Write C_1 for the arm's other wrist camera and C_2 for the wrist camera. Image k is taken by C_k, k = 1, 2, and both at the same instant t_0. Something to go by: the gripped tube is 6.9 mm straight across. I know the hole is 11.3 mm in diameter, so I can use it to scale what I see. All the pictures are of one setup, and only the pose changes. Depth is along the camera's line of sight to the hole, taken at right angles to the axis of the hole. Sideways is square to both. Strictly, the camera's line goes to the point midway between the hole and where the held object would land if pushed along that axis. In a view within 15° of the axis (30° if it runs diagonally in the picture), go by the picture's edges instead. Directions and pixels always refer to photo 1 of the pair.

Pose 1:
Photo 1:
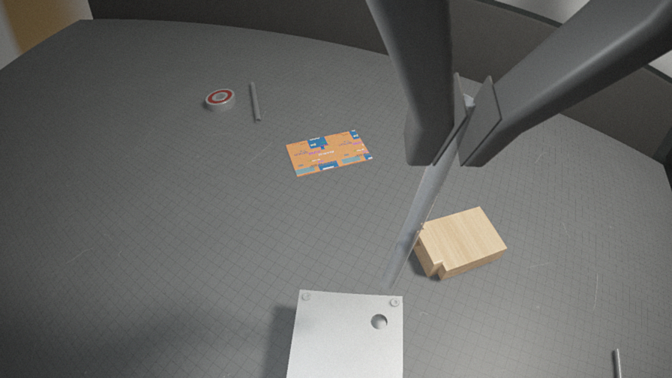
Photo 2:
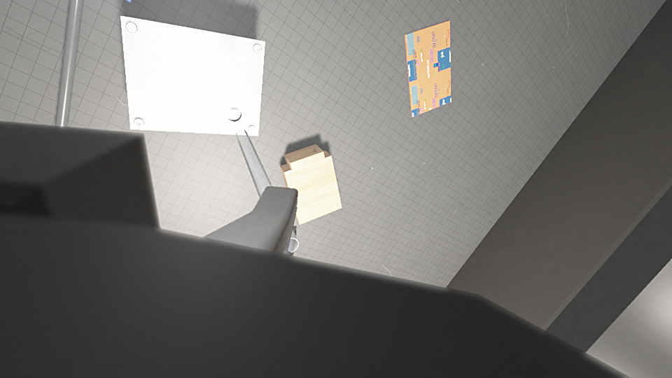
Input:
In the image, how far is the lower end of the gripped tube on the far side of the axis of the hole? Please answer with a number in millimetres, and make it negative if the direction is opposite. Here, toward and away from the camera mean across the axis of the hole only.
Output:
-5.1

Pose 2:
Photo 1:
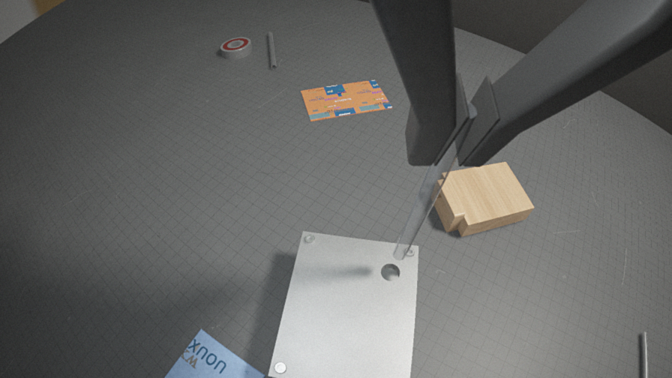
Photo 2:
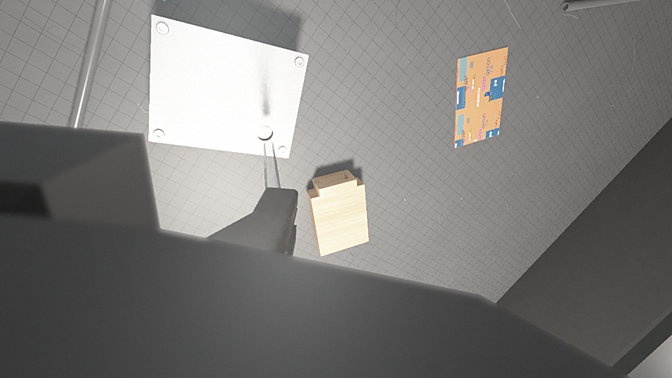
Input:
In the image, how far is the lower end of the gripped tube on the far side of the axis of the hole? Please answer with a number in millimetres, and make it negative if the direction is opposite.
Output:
-0.6
